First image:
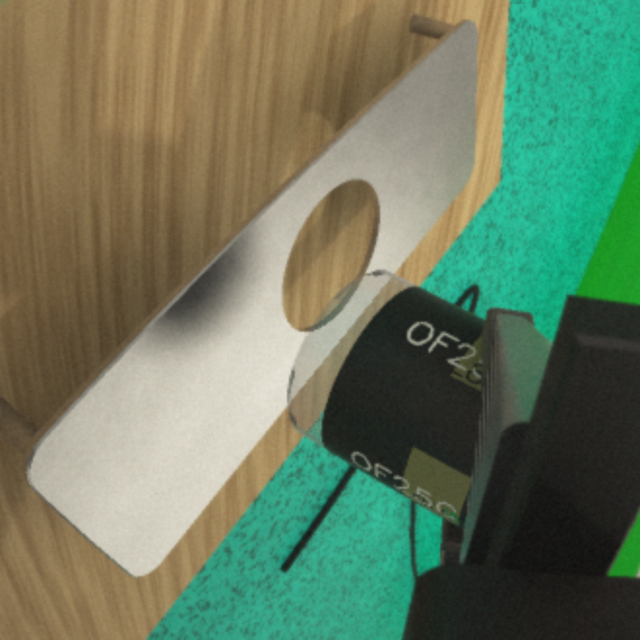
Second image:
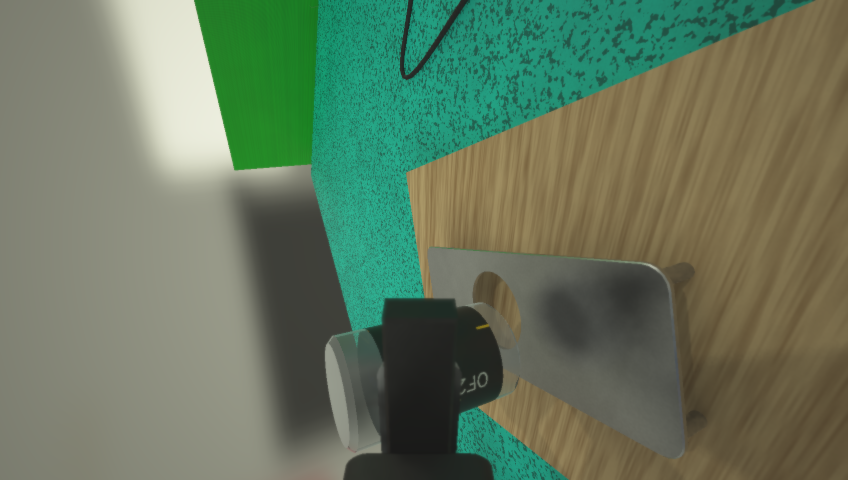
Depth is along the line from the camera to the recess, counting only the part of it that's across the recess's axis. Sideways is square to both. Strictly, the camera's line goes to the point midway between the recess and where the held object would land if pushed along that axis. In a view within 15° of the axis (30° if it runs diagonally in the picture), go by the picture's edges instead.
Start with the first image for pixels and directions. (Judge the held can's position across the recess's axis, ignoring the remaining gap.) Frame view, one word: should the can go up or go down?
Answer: up
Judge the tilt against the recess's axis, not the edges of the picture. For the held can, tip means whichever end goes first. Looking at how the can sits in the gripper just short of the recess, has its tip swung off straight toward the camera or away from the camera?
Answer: Its tip has swung 2.1° toward the camera.
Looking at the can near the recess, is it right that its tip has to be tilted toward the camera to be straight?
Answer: No
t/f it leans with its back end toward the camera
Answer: false
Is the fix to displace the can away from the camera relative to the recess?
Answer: Yes
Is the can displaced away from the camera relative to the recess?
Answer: No
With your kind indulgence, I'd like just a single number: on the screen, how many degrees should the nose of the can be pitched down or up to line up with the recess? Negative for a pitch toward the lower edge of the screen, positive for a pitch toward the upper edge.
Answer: -2.6°
